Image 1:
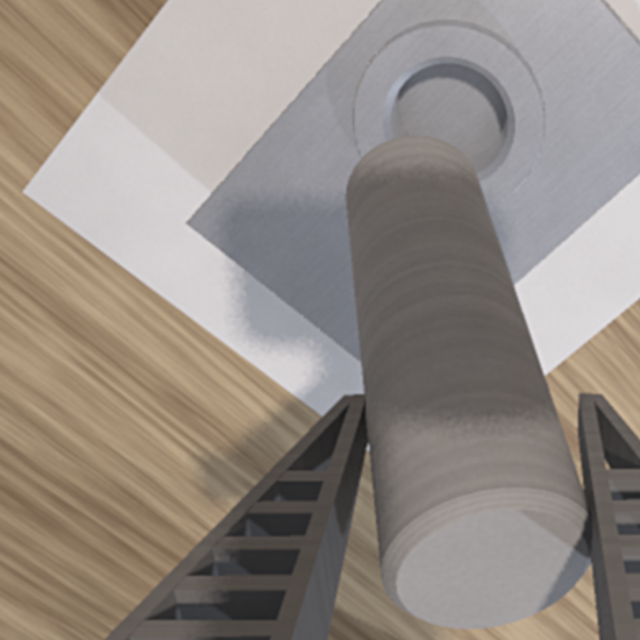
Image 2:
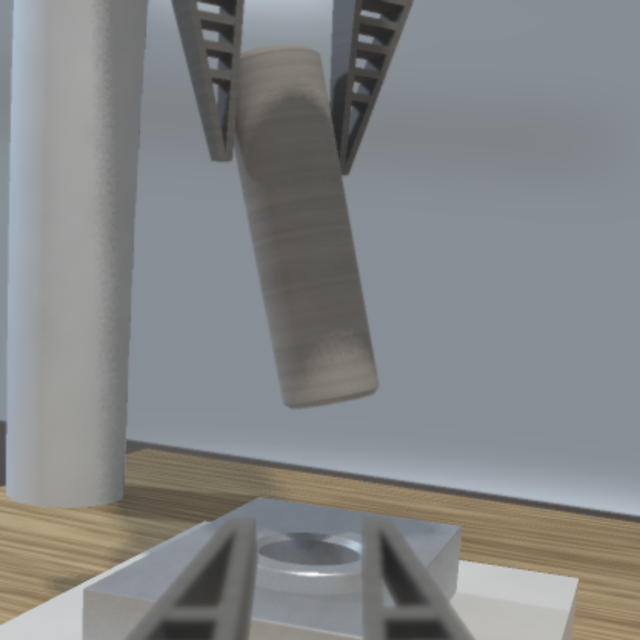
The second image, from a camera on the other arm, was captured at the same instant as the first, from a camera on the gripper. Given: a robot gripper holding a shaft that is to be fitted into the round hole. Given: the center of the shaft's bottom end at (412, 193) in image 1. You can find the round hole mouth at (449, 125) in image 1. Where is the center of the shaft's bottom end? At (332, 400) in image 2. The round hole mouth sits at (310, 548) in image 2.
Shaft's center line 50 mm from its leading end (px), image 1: (448, 361)
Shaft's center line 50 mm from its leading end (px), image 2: (296, 209)
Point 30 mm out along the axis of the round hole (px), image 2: (317, 437)
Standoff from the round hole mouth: 39.4 mm
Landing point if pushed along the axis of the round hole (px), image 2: (322, 544)
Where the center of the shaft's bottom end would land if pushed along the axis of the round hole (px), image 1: (429, 134)

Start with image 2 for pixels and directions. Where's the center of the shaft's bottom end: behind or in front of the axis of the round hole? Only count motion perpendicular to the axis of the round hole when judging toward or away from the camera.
Behind

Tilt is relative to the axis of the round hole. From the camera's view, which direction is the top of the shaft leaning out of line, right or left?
Left

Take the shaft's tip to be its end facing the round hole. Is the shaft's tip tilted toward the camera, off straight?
Yes.

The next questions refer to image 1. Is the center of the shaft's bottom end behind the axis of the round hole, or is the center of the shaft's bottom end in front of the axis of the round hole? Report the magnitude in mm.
Behind, 3.3 mm

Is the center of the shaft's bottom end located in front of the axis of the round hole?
No
